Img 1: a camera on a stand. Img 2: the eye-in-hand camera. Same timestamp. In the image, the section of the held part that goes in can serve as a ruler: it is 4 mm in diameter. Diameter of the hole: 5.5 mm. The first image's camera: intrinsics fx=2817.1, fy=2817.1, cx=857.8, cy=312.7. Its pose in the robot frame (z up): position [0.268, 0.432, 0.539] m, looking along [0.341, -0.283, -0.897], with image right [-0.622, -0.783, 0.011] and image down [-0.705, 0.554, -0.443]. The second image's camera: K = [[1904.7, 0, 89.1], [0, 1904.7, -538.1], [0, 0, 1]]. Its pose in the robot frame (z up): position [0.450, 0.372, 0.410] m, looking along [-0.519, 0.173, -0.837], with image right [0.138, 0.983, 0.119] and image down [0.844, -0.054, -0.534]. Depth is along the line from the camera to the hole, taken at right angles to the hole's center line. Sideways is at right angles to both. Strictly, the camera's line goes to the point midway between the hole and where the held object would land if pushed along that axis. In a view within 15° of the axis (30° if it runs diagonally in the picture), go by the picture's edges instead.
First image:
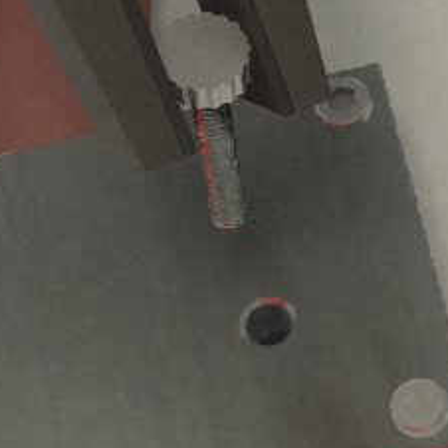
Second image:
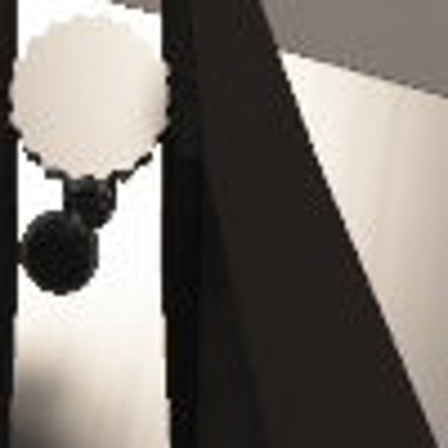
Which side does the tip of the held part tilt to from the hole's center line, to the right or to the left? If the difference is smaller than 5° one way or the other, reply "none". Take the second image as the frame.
right
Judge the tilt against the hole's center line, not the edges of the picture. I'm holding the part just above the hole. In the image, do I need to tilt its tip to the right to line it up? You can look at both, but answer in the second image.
No
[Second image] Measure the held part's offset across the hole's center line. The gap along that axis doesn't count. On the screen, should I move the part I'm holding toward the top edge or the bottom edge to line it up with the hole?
top
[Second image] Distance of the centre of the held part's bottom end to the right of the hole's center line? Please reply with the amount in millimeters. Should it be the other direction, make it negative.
0
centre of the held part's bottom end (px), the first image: (227, 214)
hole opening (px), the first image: (267, 322)
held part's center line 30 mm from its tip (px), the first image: (203, 56)
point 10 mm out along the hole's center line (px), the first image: (252, 283)
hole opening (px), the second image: (60, 251)
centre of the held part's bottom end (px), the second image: (89, 203)
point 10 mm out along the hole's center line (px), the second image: (74, 227)
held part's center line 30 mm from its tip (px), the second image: (89, 98)
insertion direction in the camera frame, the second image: [-0.12, 0.53, 0.84]
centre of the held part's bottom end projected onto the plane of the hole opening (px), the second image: (54, 265)
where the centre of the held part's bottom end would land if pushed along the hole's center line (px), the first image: (267, 313)
